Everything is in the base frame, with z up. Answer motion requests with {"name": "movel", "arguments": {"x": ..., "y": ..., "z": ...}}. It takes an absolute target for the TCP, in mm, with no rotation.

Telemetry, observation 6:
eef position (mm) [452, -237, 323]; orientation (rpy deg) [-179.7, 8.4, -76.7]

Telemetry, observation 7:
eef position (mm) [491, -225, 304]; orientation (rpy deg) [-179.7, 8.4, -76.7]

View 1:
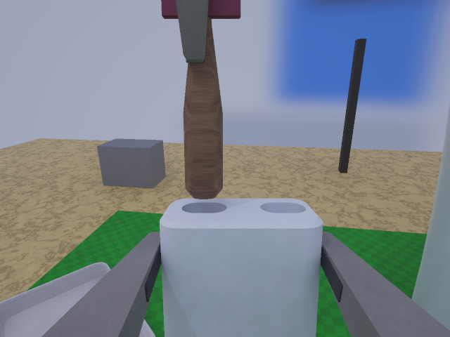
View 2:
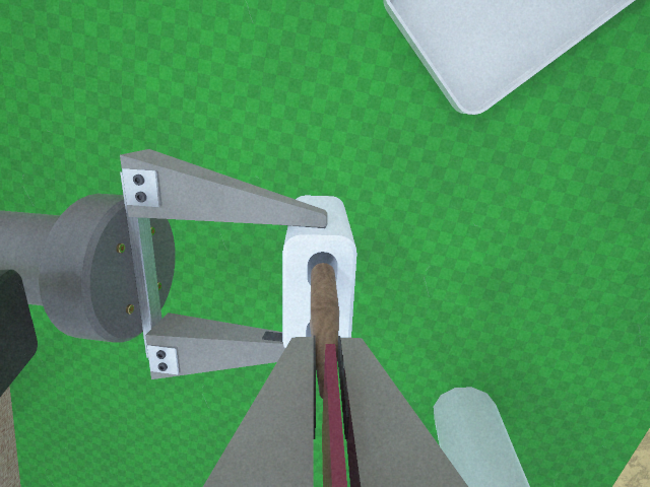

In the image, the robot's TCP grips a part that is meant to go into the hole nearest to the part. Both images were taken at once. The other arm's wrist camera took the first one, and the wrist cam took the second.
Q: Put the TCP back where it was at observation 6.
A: {"name": "movel", "arguments": {"x": 452, "y": -237, "z": 323}}
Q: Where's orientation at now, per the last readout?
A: [-179.7, 8.4, -76.7]
